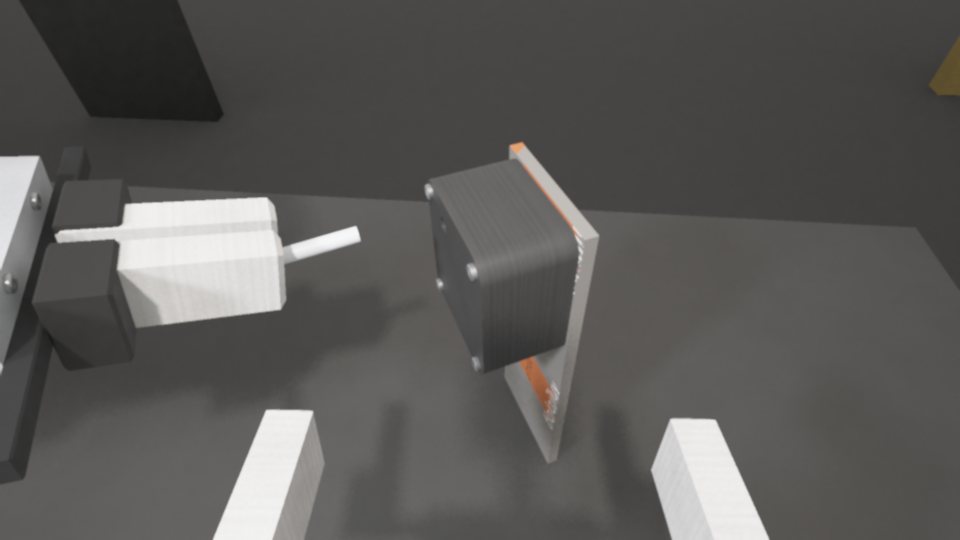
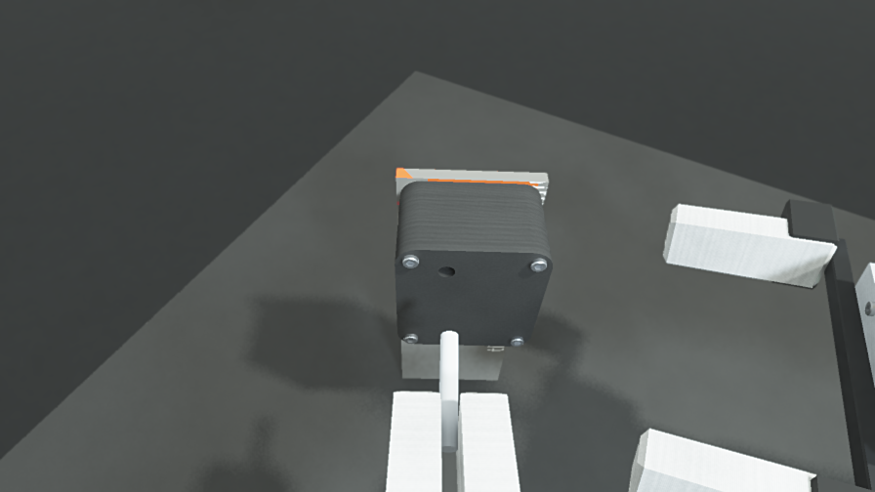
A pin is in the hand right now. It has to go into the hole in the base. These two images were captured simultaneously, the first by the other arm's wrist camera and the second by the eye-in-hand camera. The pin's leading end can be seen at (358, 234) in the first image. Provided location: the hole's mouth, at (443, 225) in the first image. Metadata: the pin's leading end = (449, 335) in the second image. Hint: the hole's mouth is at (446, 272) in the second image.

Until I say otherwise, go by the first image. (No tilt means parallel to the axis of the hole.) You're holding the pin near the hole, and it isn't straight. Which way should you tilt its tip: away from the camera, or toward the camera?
away
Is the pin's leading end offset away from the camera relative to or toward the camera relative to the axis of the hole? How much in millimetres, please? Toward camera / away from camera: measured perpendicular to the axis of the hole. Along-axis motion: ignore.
toward, 5 mm
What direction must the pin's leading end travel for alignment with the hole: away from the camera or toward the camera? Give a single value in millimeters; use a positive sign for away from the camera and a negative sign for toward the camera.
5
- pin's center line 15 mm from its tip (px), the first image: (313, 247)
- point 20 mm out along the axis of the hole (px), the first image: (389, 240)
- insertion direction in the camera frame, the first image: [0.93, -0.28, 0.24]
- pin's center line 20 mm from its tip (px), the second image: (448, 398)
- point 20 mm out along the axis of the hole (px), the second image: (446, 320)
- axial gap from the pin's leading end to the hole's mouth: 30 mm
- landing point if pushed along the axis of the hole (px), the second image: (448, 260)
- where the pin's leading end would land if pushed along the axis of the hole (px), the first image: (442, 211)
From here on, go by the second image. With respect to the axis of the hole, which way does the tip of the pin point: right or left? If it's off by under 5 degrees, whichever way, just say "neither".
neither
